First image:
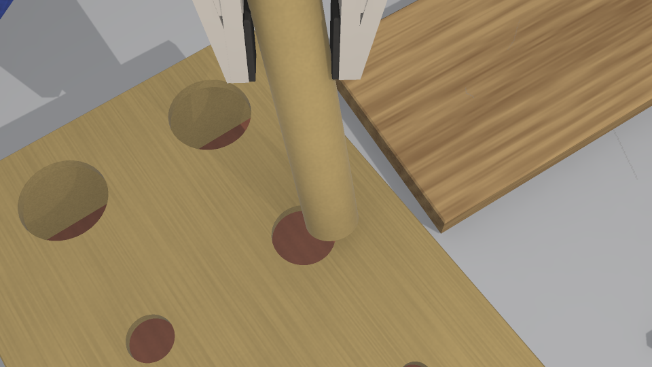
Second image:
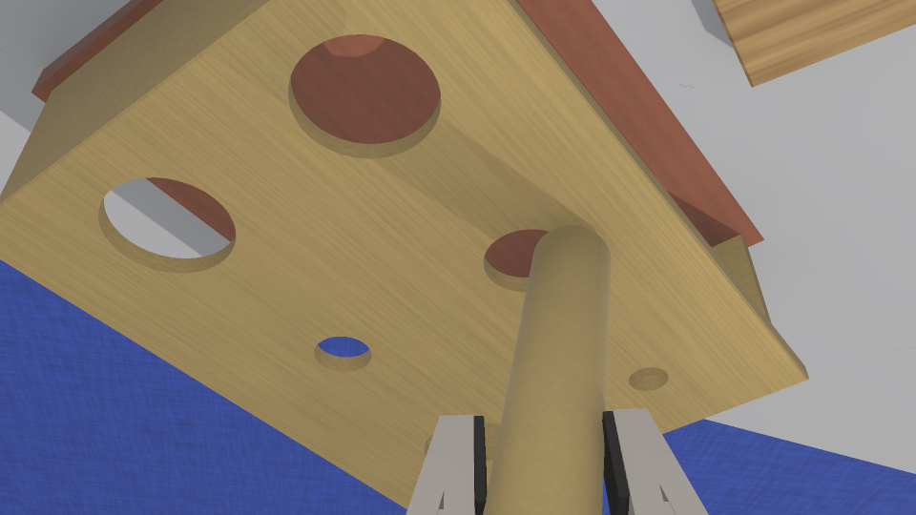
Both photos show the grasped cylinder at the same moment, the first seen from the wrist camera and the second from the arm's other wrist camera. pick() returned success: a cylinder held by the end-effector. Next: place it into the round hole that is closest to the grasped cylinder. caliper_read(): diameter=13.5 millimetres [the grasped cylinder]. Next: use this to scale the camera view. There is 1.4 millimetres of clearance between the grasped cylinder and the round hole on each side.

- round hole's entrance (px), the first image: (303, 234)
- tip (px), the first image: (331, 220)
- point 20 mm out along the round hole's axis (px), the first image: (303, 201)
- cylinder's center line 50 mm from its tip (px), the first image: (297, 56)
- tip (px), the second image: (571, 260)
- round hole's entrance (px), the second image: (529, 261)
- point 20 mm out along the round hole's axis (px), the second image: (536, 351)
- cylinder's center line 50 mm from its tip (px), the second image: (550, 447)
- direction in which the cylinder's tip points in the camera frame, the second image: [0.16, -0.47, 0.87]
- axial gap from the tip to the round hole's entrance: 2.5 mm
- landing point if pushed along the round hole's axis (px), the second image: (570, 250)
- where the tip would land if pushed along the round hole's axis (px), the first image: (331, 224)
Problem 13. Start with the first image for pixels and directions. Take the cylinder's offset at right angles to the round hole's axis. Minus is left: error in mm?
7.1 mm
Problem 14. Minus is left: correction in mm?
-7.1 mm
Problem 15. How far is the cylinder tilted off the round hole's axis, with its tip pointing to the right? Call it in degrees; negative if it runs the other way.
10
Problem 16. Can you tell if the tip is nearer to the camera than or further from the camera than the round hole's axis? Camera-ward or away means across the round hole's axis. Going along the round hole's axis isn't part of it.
further
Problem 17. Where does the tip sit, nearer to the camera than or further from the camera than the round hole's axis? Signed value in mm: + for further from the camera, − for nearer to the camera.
3.1
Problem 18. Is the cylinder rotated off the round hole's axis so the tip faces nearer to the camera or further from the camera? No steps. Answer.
nearer
